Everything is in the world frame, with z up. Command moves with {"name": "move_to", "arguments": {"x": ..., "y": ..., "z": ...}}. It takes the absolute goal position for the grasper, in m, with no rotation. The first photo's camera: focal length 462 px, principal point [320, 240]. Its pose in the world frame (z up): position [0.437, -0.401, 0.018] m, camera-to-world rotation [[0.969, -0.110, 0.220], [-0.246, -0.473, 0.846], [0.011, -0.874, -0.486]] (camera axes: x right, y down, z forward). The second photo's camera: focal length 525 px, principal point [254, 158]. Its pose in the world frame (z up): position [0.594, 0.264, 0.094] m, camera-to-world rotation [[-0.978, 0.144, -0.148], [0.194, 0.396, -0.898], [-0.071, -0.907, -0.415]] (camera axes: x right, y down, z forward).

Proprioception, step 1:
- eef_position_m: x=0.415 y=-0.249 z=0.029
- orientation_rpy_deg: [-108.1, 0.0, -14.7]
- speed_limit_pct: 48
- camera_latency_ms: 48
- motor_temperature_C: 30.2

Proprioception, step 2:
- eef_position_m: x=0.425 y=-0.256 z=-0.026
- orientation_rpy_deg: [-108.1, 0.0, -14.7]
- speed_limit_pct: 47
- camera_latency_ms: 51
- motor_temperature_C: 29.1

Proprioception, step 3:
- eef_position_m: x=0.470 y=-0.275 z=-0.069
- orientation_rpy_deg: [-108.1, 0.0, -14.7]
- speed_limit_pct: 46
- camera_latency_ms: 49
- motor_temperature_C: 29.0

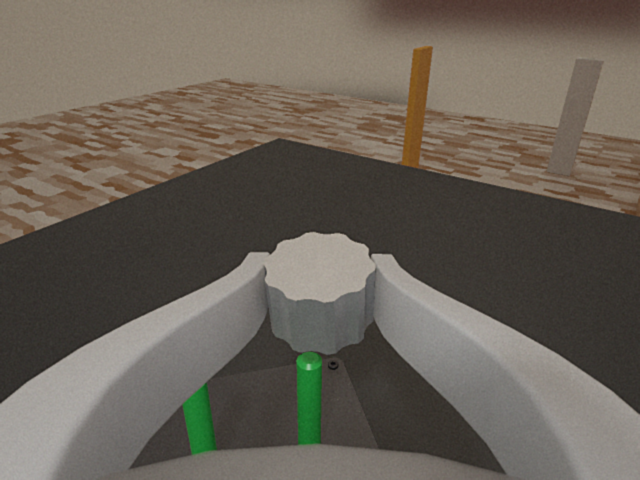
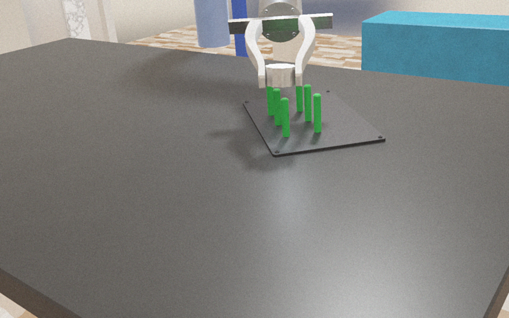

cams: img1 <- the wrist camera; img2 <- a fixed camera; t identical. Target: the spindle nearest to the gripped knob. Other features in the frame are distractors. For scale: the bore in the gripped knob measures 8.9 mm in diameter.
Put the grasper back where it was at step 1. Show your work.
Now at x=0.470 y=-0.275 z=-0.069
Move by x=-0.055 y=0.026 z=0.098
x: 0.470 - 0.055 = 0.415
y: -0.275 + 0.026 = -0.249
z: -0.069 + 0.098 = 0.029
Final answer: {"name": "move_to", "arguments": {"x": 0.415, "y": -0.249, "z": 0.029}}
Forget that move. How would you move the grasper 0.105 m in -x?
{"name": "move_to", "arguments": {"x": 0.365, "y": -0.275, "z": -0.069}}
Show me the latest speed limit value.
46%
